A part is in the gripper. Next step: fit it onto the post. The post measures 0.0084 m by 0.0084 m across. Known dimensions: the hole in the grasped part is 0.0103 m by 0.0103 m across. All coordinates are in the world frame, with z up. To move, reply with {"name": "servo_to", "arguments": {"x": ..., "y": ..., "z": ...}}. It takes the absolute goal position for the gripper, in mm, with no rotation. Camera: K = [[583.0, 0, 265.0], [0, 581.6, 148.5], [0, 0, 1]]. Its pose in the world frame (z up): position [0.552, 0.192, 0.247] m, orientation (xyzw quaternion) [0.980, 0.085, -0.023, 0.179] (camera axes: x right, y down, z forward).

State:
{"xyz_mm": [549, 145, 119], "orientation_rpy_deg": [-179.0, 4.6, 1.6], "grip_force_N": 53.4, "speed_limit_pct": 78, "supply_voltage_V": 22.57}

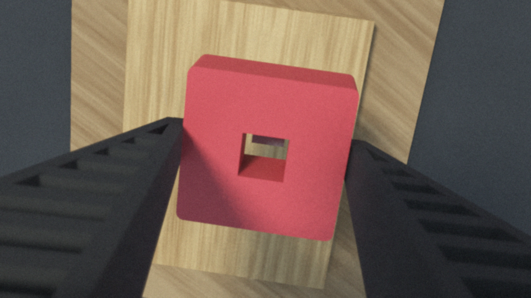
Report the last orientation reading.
[-179.0, 4.6, 1.6]
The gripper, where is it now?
[549, 145, 119]
